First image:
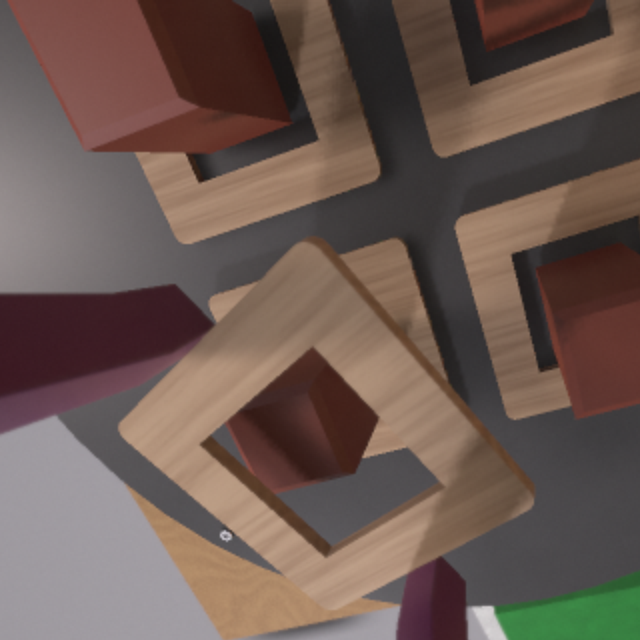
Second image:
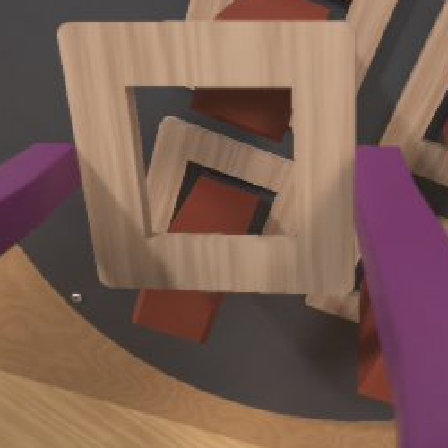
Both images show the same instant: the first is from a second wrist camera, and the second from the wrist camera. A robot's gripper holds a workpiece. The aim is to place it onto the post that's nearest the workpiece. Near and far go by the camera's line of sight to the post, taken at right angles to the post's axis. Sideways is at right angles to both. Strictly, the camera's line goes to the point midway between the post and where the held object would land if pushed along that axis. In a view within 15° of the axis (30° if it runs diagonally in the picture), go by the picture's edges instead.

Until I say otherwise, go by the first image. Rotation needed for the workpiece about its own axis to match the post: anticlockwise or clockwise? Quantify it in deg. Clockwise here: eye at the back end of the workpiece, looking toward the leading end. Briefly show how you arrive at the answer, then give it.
Across its leading end, its midline runs from [207, 336] to [426, 552]
Matched to the post, that would run from [255, 309] to [382, 566]
So it's rolled about 22° anticlockwise
Answer: Clockwise, 22°

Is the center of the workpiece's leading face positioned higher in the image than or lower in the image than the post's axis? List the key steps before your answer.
Leading end at [327, 454], post at [284, 444]
Gap along the axis ≈ 13.8 mm
Pushed straight on, it lands at [342, 427]
Its miss has a component of 18.6 px toward the top of the picture
Scale that way ≈ 4.04 px/mm
Offset = 18.6 / 4.04 = 4.6 mm
Answer: Higher

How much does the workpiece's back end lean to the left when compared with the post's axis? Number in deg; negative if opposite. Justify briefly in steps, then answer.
Leading end at [327, 454]
10 mm back along its center line: [309, 482]
If it were straight, that would be at [314, 477]
The difference has a component of 6.0 px to the left
At about 5.17 px/mm, that's 6.0 / 5.17 = 1.2 mm
Its back end leans asin(1.2 / 10) = 7° that way, so its leading end points to the right
Answer: 7

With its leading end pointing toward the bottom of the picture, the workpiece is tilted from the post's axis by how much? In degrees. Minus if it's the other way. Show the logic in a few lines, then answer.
Leading end at [327, 454]
10 mm back along its center line: [309, 482]
If it were straight, that would be at [314, 477]
The difference has a component of 5.8 px toward the bottom of the picture
At about 4.64 px/mm, that's 5.8 / 4.64 = 1.2 mm
Its back end leans asin(1.2 / 10) = 7° that way, so its leading end points toward the top of the picture
Answer: -7
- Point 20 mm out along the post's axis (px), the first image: [253, 487]
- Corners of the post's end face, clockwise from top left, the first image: [224, 415], [307, 392], [342, 472], [263, 492]
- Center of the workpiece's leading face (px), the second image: [219, 162]
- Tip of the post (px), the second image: [248, 86]
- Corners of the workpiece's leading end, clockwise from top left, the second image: [65, 21], [355, 20], [355, 287], [108, 278]
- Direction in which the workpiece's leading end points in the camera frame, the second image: [0.07, -0.32, 0.94]
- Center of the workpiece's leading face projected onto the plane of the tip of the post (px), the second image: [233, 138]
